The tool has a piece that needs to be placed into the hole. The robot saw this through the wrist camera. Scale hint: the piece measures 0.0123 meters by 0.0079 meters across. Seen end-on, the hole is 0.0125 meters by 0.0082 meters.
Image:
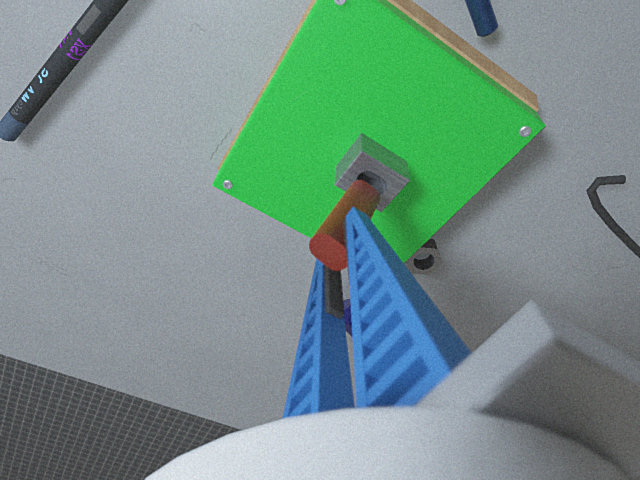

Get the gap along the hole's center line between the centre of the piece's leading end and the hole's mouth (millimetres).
5.8 mm
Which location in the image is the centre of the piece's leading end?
[364, 194]
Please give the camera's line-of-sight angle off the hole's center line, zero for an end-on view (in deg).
32°
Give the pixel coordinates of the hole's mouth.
[371, 183]
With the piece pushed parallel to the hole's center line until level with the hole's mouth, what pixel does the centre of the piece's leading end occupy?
[364, 185]
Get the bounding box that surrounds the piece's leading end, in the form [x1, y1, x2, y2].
[349, 179, 380, 207]
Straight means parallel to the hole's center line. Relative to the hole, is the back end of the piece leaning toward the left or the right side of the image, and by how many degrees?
Toward the left side, 10 degrees
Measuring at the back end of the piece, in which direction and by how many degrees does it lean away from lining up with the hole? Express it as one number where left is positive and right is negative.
+10°
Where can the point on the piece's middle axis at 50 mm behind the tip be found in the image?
[332, 247]
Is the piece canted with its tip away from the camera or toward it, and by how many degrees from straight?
Tip away from the camera, 16°
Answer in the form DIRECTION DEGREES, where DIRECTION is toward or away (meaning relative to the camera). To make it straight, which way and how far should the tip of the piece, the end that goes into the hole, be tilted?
toward 16
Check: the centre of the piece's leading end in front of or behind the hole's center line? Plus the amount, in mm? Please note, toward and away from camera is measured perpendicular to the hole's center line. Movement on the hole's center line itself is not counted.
behind, 0.8 mm
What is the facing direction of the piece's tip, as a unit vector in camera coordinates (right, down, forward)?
[0.26, -0.38, 0.89]
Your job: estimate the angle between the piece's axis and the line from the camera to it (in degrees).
20°
